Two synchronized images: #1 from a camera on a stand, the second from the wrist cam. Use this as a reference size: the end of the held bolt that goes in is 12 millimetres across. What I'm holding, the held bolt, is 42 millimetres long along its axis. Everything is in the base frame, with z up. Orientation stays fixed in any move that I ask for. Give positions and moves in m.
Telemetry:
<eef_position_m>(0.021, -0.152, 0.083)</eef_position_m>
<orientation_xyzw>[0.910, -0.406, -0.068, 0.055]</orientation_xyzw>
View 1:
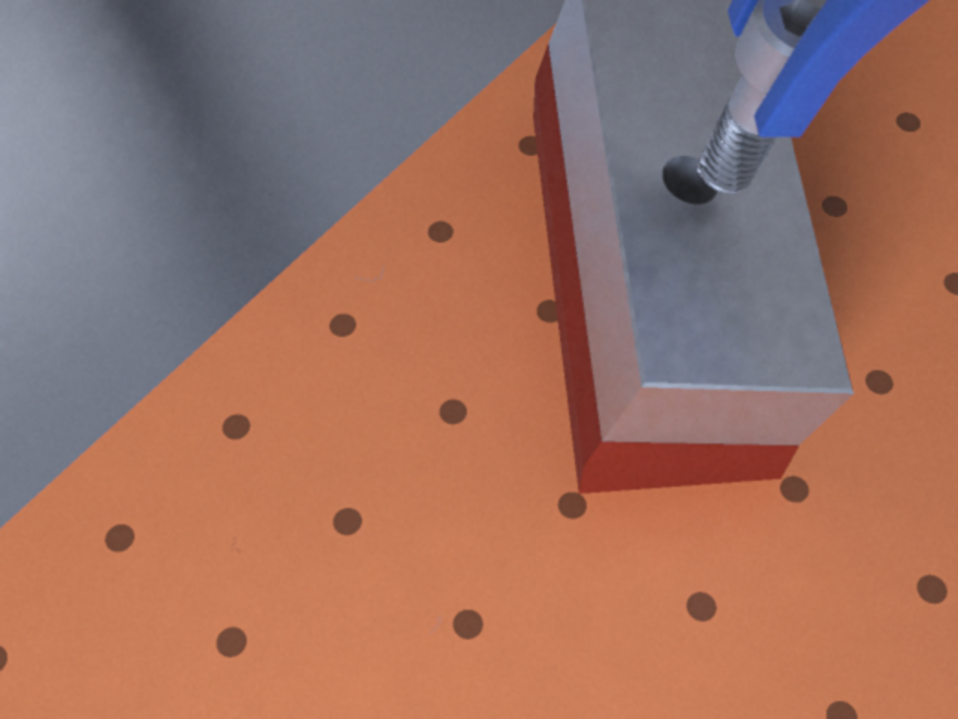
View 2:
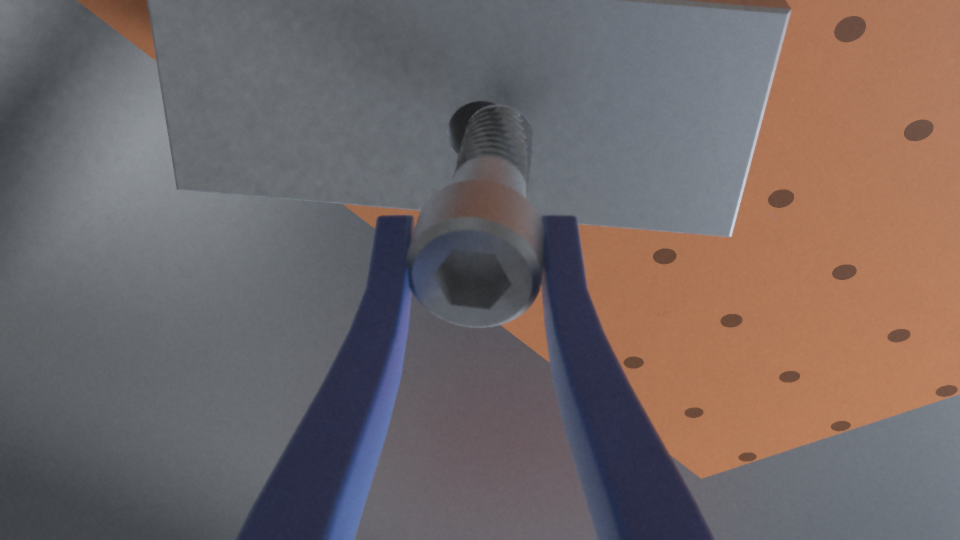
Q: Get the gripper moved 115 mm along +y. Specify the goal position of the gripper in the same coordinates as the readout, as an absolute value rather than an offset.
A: (0.021, -0.037, 0.083)
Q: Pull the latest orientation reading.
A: [0.910, -0.406, -0.068, 0.055]
